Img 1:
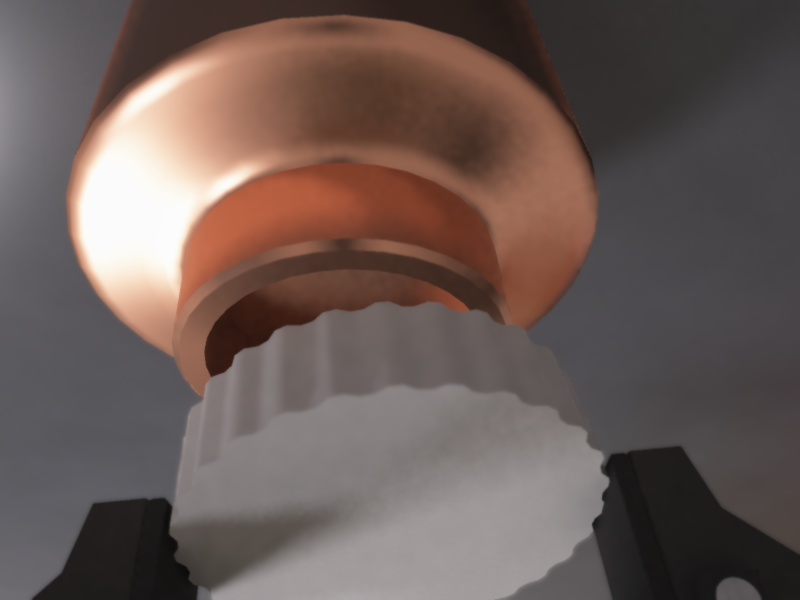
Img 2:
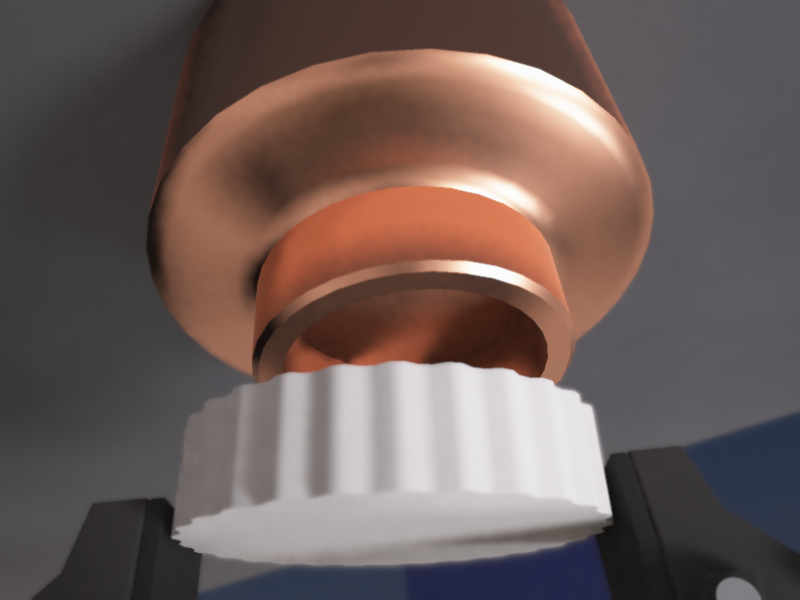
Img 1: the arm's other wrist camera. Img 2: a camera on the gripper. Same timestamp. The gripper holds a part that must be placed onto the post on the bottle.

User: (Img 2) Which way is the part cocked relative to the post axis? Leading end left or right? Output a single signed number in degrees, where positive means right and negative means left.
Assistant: 3
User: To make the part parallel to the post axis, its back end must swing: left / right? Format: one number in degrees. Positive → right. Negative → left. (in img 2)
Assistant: 3
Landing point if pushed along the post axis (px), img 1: (379, 372)
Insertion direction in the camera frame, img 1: [-0.08, -0.77, 0.63]
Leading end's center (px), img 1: (385, 449)
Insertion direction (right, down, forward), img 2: [-0.08, -0.77, 0.63]
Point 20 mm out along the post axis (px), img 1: (352, 487)
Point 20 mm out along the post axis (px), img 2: (430, 496)
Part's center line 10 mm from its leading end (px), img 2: (393, 513)
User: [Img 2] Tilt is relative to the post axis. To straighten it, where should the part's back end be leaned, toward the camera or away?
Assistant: It should be leaned toward the camera.
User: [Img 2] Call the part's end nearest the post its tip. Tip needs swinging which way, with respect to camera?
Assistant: Away from the camera.
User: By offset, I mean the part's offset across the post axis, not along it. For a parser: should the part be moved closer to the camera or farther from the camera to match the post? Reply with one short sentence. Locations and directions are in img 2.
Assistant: It should be moved farther from the camera.
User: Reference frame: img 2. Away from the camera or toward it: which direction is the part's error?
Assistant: Toward the camera.
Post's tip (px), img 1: (347, 361)
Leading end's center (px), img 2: (391, 440)
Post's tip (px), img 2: (416, 374)
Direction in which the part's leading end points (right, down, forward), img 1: [-0.13, -0.64, 0.76]
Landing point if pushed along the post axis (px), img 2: (385, 363)
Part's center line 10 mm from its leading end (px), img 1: (393, 510)
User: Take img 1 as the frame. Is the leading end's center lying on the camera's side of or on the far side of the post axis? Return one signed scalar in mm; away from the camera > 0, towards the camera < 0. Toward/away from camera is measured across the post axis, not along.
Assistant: 4
